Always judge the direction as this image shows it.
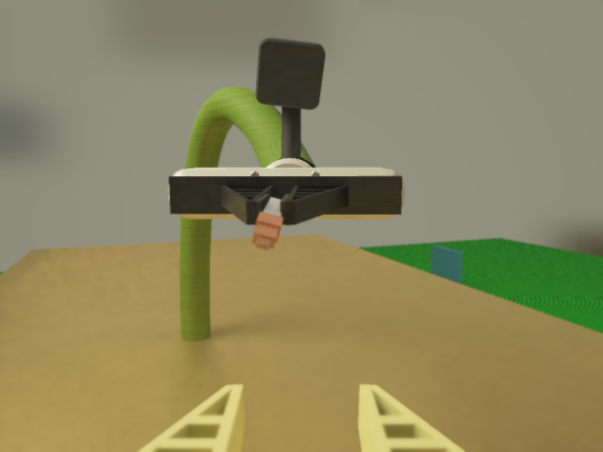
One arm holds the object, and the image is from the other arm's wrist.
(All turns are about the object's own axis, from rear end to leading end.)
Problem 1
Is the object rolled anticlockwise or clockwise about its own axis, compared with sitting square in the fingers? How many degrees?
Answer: 15 deg clockwise
